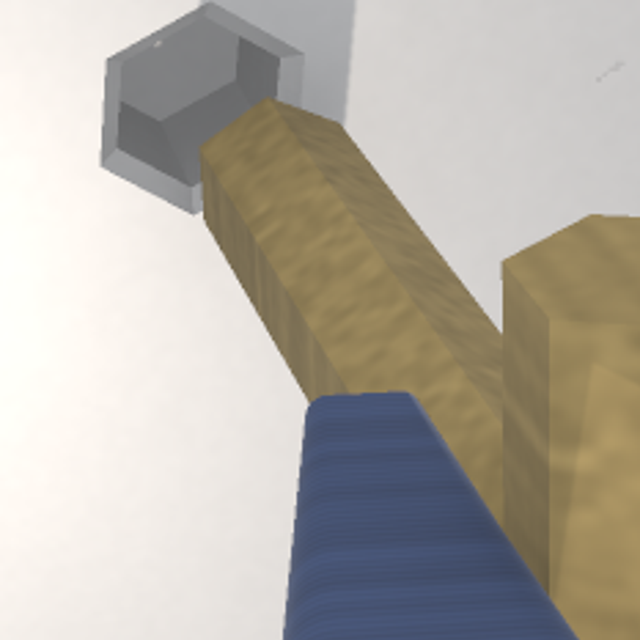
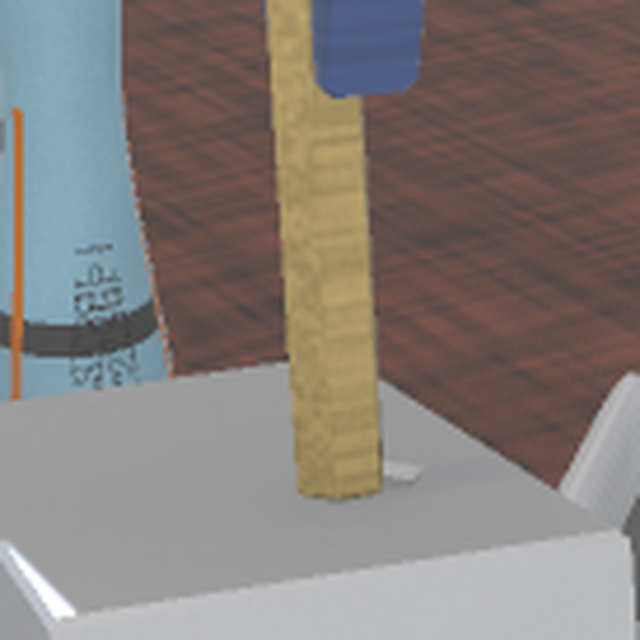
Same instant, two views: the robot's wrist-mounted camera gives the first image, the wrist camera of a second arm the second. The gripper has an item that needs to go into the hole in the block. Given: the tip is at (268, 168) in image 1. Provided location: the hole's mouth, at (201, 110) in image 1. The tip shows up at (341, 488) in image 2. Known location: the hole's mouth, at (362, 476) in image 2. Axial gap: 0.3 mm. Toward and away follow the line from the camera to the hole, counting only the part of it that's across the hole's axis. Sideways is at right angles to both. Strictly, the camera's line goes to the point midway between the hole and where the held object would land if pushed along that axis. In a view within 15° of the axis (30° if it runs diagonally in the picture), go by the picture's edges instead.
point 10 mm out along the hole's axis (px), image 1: (251, 205)
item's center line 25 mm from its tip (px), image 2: (321, 157)
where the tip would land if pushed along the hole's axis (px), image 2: (341, 492)
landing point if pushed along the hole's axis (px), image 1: (267, 166)
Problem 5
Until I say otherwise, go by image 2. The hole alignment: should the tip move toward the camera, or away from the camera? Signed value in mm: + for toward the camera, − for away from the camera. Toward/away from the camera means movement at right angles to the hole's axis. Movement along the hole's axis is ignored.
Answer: -3.8
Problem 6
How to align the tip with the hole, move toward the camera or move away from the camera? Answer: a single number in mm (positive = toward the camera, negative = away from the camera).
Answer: -3.8
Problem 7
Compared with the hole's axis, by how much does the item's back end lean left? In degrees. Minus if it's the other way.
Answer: -1.3
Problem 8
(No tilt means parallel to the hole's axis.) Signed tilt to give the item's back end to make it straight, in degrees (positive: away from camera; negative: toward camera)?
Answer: +1.6°
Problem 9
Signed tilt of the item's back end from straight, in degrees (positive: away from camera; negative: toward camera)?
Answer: -1.6°
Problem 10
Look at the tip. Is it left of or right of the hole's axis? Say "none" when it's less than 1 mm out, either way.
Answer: left
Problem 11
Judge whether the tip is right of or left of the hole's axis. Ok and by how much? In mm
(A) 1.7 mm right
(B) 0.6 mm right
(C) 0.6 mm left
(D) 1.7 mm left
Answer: D
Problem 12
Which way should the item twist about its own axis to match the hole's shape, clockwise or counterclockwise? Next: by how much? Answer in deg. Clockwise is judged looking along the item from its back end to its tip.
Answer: clockwise, 7.9°
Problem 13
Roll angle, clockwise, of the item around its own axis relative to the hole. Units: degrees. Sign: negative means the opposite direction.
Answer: -7.9
